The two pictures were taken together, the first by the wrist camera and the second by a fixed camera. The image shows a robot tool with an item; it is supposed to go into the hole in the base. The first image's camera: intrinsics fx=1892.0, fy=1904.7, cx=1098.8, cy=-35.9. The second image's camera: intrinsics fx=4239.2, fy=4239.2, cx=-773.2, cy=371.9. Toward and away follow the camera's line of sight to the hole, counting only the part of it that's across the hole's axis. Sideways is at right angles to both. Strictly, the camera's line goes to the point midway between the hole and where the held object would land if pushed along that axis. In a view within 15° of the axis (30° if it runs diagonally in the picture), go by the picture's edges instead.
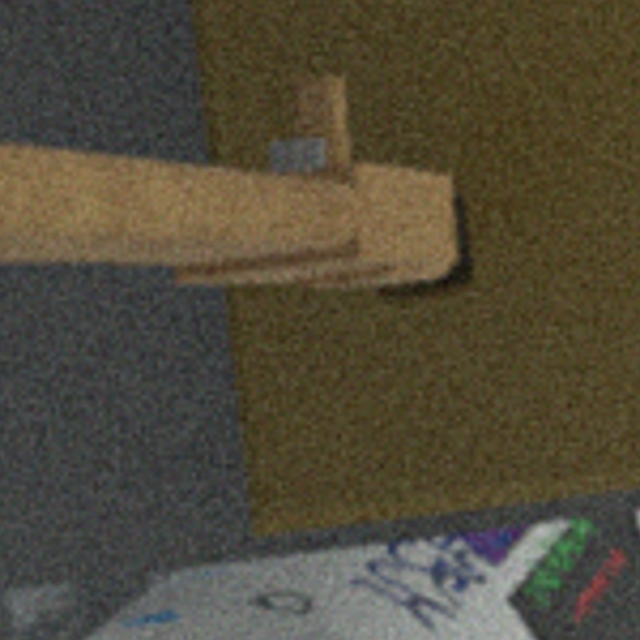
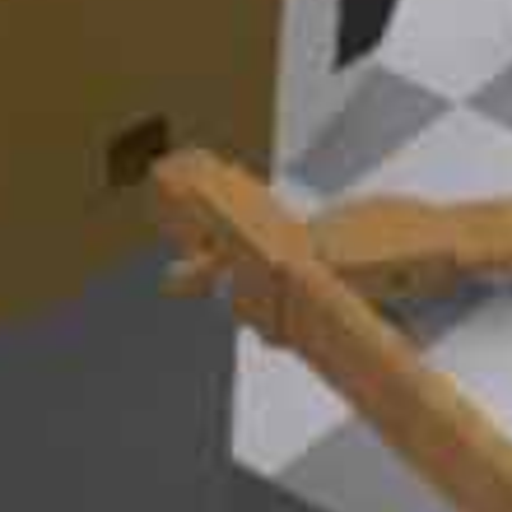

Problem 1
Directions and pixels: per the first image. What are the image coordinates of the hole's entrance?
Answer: (414, 242)

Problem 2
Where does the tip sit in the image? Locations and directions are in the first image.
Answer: (406, 230)

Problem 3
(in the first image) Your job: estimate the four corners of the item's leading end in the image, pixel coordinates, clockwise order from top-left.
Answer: (363, 194), (444, 184), (449, 266), (368, 276)

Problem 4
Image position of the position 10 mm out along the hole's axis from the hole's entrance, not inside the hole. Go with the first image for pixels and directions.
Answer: (338, 267)

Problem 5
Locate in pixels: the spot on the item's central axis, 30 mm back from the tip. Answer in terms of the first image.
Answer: (115, 214)

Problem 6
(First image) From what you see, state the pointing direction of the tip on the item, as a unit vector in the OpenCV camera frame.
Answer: [0.00, 0.16, 0.99]

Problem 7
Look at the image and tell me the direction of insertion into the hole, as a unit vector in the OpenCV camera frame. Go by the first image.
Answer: [0.02, 0.02, 1.00]

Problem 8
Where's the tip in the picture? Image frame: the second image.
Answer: (172, 178)

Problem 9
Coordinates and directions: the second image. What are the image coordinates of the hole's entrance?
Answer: (138, 155)

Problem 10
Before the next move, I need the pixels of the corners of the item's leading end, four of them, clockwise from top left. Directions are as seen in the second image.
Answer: (148, 165), (196, 146), (196, 190), (147, 209)

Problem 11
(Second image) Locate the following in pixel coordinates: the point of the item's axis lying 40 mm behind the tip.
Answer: (485, 478)

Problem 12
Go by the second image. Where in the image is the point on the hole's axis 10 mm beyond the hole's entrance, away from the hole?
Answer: (223, 221)

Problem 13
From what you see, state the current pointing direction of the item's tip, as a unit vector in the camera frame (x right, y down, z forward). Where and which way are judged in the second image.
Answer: [-0.38, -0.56, 0.74]

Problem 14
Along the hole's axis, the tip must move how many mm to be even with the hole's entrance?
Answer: 5 mm

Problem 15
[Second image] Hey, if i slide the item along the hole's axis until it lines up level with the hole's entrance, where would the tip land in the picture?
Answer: (127, 143)

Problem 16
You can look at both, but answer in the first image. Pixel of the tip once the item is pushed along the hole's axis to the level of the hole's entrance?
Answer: (442, 218)

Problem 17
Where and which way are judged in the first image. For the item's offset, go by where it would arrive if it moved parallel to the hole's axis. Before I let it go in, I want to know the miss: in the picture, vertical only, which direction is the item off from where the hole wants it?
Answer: Up

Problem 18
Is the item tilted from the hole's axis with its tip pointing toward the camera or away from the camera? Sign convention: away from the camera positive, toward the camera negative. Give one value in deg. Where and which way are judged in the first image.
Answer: 4

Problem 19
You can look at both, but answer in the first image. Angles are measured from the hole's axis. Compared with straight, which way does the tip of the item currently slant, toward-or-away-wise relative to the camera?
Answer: Away from the camera

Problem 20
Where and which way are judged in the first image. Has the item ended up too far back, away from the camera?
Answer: No

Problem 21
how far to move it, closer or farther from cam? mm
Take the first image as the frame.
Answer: farther, 2 mm

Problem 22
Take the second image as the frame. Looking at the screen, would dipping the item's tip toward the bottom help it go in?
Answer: Yes
